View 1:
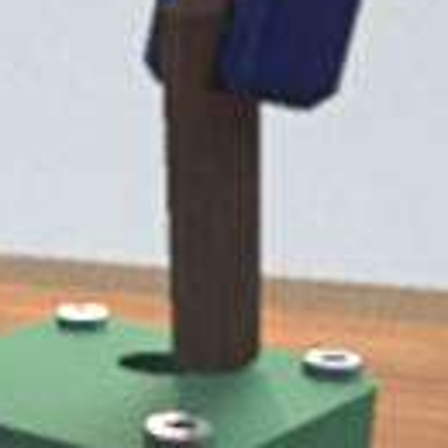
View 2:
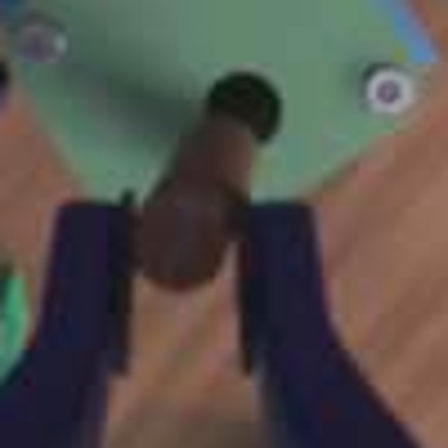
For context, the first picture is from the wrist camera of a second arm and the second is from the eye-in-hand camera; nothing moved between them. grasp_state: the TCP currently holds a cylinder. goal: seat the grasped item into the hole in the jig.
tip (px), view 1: [216, 356]
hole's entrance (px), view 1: [163, 362]
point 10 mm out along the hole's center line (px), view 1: [166, 271]
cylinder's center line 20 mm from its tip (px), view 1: [212, 175]
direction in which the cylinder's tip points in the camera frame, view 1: [0.07, 0.87, 0.49]
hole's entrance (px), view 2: [242, 111]
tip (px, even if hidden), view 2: [221, 153]
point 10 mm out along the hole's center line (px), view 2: [246, 139]
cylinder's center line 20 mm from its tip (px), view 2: [200, 196]
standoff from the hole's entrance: 1 mm
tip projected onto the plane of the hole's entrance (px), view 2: [221, 150]
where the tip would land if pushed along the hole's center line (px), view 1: [215, 365]

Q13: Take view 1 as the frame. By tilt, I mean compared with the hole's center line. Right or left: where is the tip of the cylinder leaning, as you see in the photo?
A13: right

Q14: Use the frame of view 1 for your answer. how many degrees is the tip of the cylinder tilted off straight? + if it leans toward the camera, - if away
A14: -11°

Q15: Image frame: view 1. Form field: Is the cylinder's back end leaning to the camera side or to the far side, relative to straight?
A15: The back end leans 11° to the camera side.
